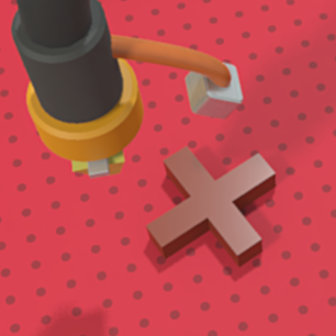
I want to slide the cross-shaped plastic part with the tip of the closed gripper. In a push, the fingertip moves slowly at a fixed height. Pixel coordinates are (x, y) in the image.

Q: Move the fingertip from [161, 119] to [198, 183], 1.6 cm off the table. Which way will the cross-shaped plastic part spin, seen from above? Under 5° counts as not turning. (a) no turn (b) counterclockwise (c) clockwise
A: a
